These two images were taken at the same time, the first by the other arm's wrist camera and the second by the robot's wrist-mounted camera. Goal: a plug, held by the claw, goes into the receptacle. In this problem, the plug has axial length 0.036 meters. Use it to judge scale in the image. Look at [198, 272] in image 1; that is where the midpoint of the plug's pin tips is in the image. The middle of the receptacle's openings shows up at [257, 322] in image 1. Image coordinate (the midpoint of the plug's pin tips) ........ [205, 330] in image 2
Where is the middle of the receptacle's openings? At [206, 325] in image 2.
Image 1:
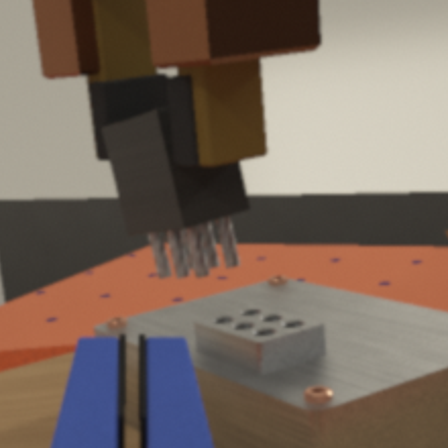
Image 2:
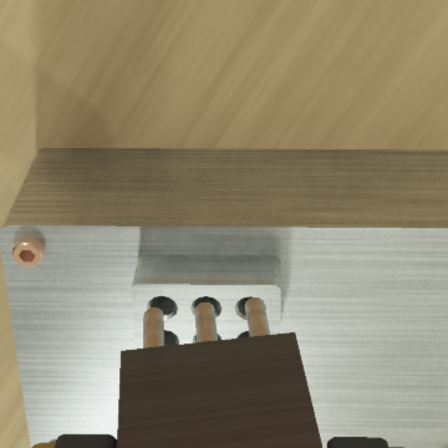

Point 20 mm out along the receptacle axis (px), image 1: [250, 237]
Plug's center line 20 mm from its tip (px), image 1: [177, 183]
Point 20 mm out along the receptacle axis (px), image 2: [197, 423]
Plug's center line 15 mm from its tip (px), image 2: [212, 408]
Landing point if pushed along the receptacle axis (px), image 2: [211, 265]
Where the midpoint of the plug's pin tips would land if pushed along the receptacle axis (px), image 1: [204, 335]

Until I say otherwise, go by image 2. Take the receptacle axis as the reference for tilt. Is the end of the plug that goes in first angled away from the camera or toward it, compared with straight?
away

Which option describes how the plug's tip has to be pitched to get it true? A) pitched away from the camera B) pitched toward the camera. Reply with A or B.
B

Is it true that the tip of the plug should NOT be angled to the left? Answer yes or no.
yes

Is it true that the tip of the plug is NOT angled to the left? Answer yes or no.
no

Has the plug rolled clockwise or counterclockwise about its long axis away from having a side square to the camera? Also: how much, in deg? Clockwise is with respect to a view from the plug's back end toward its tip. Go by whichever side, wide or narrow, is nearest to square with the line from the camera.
3 deg clockwise

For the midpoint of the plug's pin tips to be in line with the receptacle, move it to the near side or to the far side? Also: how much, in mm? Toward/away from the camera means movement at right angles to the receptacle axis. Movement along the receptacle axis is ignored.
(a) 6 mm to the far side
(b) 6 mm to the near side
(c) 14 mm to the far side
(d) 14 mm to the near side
c

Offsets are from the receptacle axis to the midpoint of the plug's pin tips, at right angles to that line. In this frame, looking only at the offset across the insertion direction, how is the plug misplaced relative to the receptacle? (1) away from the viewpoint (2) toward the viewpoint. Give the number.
2

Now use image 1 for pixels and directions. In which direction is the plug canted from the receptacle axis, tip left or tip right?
Right

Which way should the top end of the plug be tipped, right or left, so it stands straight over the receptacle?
It should be tipped right.
